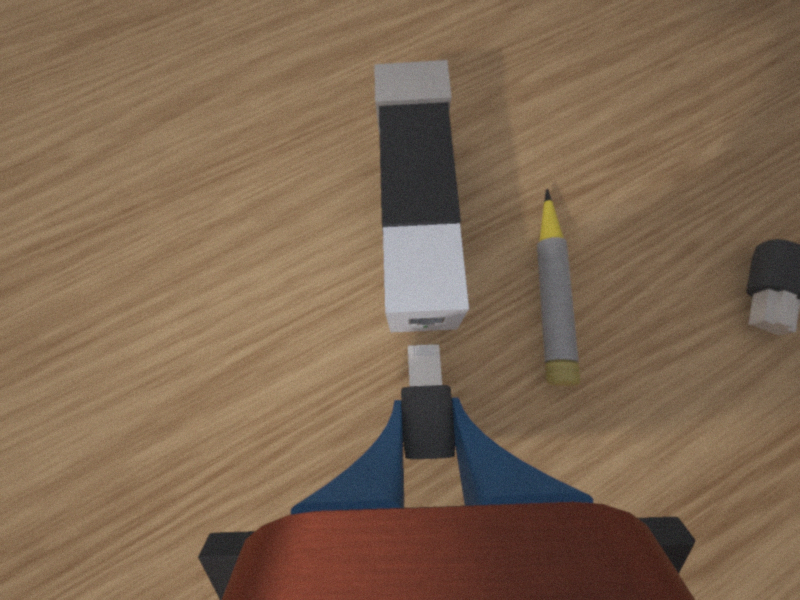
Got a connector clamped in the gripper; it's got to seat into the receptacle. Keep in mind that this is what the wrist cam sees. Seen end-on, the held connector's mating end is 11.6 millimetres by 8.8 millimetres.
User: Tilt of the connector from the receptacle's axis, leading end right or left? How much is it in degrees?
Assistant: 0.0°
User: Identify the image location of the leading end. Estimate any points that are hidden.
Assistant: [423, 346]
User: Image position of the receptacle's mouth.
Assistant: [426, 320]
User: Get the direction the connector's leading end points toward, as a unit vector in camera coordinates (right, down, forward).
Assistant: [-0.04, -0.95, 0.31]
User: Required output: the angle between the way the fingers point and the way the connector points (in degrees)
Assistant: 47.2°
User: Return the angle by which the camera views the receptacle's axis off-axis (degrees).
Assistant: 75.7°
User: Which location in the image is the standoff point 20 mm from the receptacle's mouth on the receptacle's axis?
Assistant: [429, 373]
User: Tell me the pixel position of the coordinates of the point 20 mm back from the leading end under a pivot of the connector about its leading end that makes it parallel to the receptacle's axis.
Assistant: [426, 400]
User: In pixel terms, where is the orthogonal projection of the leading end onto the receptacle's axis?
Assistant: [427, 345]
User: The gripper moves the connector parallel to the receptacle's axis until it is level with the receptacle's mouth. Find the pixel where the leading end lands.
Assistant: [421, 322]
